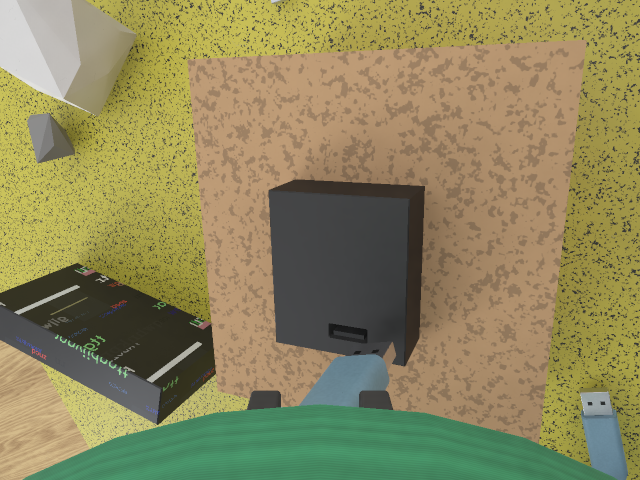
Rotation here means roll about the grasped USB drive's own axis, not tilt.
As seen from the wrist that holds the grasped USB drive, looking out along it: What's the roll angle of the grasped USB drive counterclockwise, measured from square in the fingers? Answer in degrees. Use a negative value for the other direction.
16.6
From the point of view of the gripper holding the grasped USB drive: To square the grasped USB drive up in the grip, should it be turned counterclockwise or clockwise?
Clockwise
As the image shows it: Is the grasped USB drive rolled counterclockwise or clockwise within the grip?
Counterclockwise
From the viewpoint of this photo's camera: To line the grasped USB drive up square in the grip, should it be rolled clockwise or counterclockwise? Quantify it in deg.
16.6° clockwise
